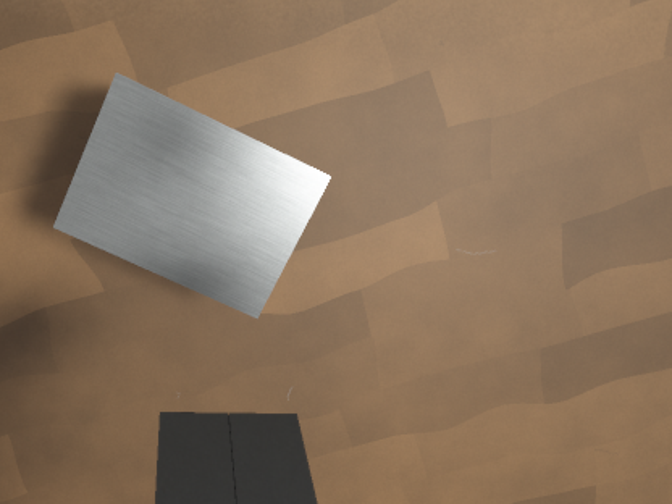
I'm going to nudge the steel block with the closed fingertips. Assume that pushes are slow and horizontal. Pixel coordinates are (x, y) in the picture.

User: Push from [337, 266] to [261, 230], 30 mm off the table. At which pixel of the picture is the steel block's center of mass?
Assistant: [189, 195]

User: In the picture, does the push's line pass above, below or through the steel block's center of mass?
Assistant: Through it

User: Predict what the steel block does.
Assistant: It slides along with almost no turn.
